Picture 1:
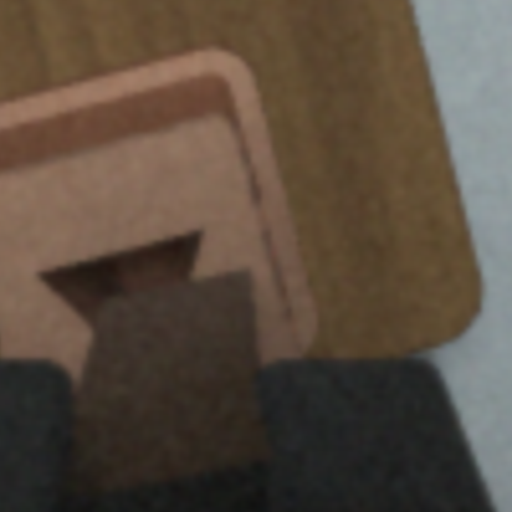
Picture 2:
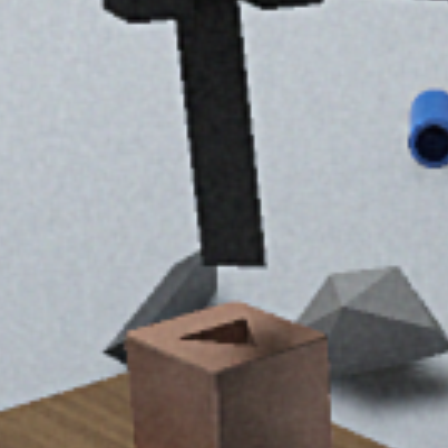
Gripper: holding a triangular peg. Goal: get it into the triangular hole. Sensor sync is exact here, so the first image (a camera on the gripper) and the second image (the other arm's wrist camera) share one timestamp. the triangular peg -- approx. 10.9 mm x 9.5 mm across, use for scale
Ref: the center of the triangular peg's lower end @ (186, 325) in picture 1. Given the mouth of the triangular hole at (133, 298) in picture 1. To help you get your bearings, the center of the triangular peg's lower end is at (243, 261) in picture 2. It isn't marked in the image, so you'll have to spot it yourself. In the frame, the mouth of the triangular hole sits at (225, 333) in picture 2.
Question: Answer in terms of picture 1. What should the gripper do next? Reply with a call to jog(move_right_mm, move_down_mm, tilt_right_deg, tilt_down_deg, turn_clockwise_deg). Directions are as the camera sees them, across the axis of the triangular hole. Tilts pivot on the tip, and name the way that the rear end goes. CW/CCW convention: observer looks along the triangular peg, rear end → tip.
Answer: jog(-4.0, 0.8, 1, 4, -3)
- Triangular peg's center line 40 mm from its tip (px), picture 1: (176, 468)
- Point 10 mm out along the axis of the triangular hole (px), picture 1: (130, 333)
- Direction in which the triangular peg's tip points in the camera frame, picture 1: [0.02, -0.09, 1.00]
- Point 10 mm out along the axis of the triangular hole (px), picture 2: (221, 271)
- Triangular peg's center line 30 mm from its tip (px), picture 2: (222, 63)
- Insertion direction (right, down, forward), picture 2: [0.03, 0.94, 0.33]
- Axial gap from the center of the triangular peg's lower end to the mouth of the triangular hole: 11 mm
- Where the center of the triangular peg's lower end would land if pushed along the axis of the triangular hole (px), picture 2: (248, 327)
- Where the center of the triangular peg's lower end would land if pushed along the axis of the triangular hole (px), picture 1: (185, 288)
